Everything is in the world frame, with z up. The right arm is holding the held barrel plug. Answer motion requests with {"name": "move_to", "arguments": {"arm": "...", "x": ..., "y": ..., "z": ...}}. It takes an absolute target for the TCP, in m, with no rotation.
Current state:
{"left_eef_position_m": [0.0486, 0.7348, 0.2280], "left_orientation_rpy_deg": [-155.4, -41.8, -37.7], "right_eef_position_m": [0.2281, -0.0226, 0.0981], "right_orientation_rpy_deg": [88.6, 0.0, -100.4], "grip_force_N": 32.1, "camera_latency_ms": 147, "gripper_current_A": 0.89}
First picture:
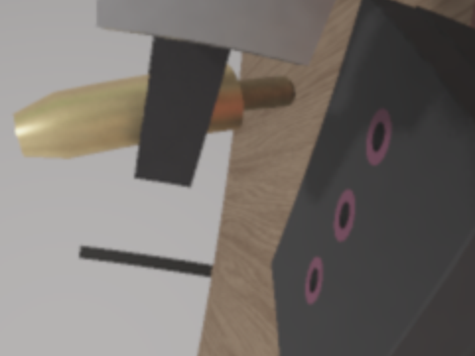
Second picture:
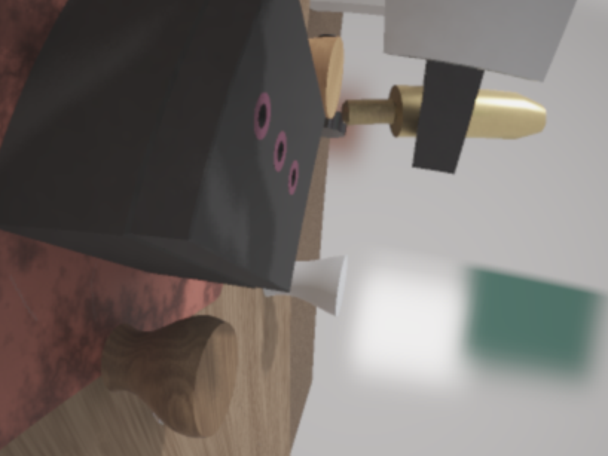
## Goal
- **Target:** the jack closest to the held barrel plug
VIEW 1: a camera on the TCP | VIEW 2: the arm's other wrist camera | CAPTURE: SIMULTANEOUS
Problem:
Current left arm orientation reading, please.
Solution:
[-155.4, -41.8, -37.7]

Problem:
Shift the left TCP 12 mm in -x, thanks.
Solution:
{"name": "move_to", "arguments": {"arm": "left", "x": 0.0366, "y": 0.7348, "z": 0.2280}}
